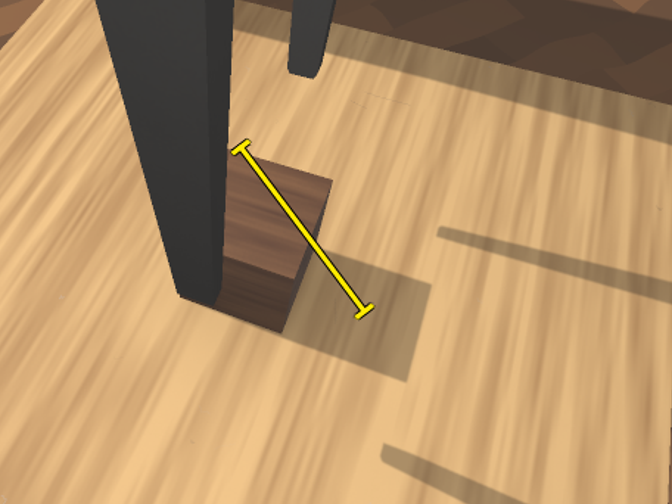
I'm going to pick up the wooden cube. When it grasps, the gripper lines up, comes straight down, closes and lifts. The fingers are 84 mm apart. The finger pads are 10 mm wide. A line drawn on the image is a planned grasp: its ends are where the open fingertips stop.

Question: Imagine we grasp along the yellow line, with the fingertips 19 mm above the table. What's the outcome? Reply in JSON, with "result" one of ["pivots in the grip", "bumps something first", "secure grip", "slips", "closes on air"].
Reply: {"result": "slips"}
